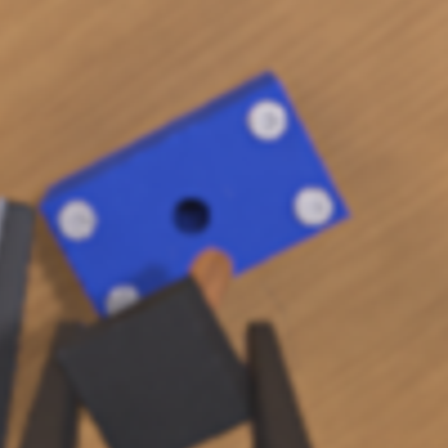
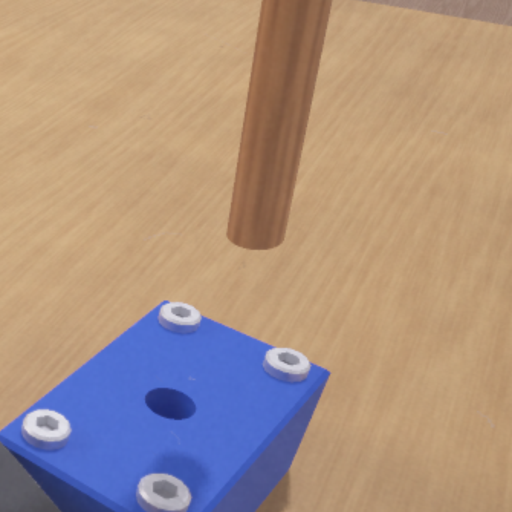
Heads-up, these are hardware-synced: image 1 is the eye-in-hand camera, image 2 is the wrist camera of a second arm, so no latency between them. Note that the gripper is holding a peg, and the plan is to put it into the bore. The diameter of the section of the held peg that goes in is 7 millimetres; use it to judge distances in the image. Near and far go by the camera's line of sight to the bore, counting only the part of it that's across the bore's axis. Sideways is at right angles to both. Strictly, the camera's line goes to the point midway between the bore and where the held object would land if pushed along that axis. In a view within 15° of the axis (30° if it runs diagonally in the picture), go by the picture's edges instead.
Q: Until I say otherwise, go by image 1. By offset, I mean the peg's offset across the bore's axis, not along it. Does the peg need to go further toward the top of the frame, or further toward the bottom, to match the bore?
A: Further toward the top

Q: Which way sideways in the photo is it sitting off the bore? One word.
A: right

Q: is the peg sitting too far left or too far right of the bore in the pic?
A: too far right

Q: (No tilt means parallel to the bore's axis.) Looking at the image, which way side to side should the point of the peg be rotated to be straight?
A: Left

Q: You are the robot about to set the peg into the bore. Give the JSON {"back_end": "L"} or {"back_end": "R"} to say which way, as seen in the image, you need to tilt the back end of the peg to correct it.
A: {"back_end": "R"}

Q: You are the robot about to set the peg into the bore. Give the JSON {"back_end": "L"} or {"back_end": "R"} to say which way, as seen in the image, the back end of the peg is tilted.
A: {"back_end": "L"}
